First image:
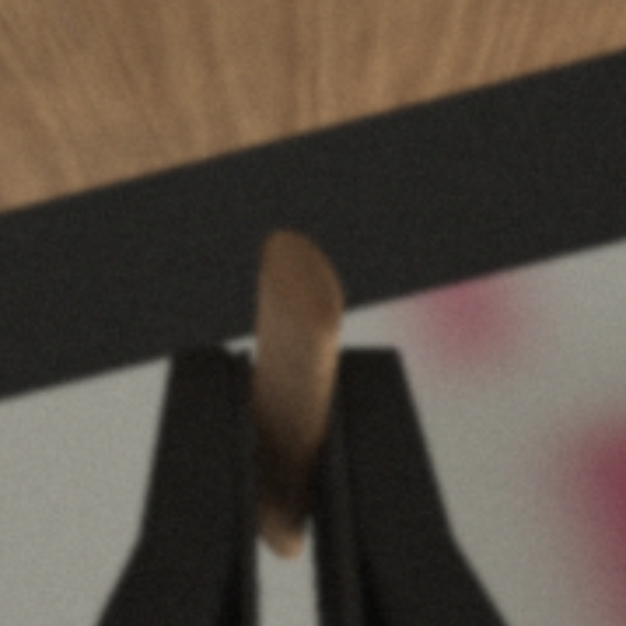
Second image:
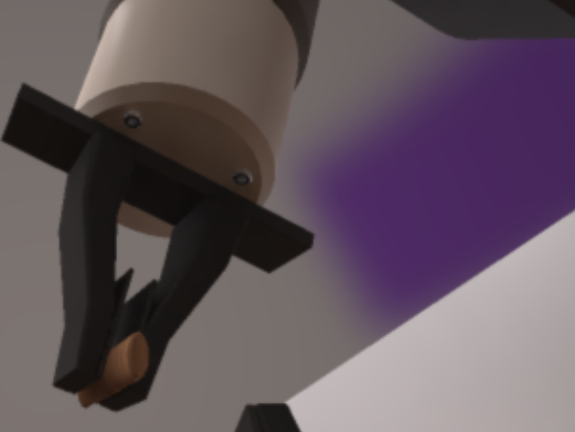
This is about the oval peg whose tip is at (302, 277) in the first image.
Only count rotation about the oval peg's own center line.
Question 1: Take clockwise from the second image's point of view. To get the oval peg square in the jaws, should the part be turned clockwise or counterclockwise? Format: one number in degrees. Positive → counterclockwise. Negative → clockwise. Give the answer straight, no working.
-14.6

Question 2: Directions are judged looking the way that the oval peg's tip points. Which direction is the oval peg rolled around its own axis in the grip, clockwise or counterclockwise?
Clockwise

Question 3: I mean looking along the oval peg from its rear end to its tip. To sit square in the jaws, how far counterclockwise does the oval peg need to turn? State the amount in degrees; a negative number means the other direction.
14.6

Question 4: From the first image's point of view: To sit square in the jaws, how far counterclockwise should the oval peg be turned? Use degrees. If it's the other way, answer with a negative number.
-14.6
